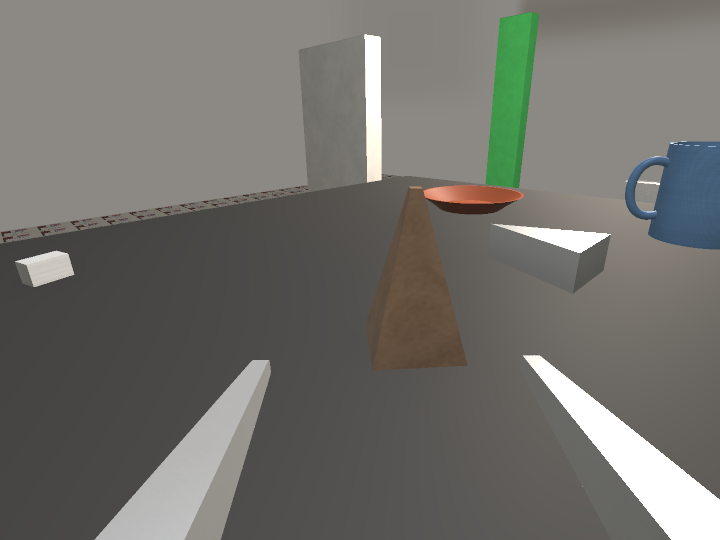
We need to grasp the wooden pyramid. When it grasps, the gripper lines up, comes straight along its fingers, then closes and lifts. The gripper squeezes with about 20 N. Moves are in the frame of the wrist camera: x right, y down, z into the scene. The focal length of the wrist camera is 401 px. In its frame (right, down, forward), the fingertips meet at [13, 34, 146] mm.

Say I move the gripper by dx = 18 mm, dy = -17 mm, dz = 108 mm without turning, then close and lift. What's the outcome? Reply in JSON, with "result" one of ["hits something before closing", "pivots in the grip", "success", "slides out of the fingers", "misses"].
{"result": "success"}

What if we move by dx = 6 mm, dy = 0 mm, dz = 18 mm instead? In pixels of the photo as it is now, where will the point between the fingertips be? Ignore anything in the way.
[405, 353]

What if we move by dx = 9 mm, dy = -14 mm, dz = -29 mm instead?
[433, 338]
